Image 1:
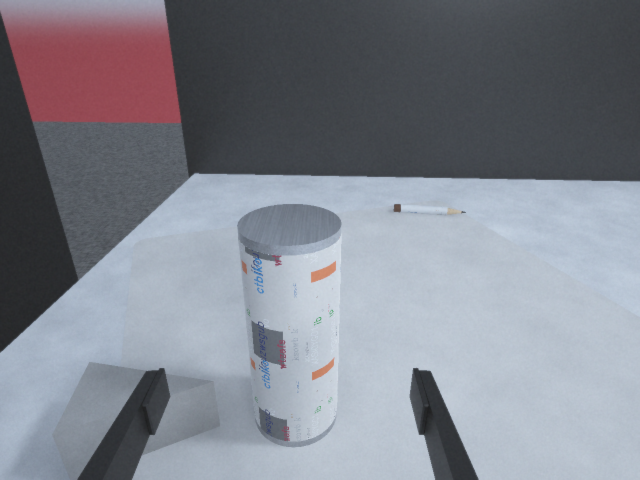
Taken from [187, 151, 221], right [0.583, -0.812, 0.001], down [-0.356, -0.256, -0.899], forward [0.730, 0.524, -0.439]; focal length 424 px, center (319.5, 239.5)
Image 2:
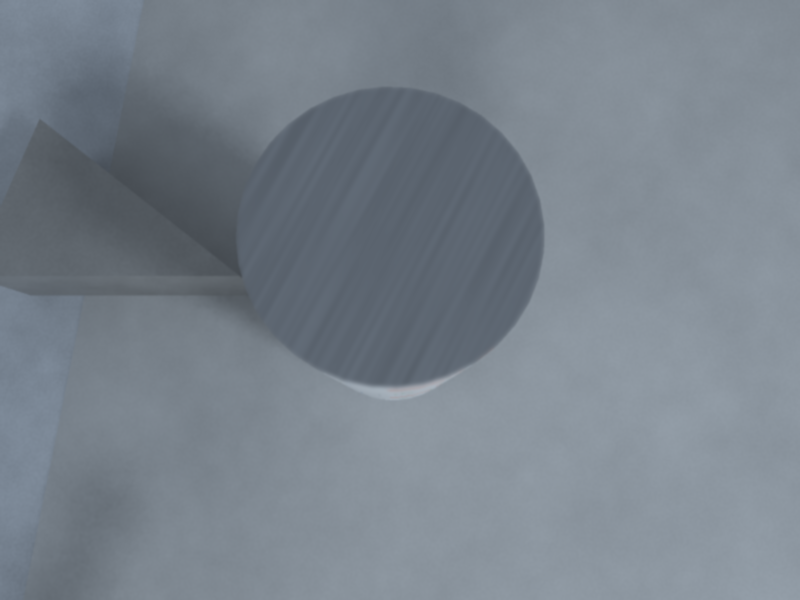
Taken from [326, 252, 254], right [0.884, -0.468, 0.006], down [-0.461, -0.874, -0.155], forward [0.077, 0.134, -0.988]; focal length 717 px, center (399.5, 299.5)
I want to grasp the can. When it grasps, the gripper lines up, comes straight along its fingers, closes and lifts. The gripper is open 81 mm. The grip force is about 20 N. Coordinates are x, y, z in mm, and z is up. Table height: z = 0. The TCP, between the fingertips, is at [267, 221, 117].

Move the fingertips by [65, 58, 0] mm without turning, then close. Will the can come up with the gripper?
Yes.
